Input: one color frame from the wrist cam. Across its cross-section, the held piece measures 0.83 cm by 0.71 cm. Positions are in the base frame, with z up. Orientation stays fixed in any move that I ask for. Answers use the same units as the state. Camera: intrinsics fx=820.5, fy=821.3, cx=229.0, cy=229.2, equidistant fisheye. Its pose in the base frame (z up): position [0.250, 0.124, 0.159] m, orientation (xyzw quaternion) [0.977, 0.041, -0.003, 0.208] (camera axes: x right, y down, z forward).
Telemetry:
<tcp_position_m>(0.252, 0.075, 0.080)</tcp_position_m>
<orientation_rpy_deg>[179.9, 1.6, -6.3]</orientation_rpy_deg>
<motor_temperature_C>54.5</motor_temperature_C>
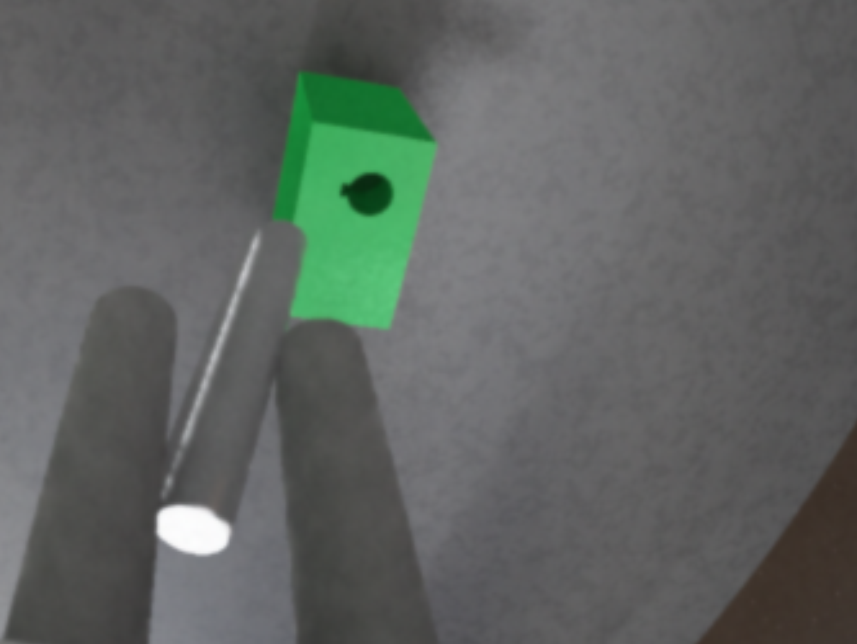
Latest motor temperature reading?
54.5 C
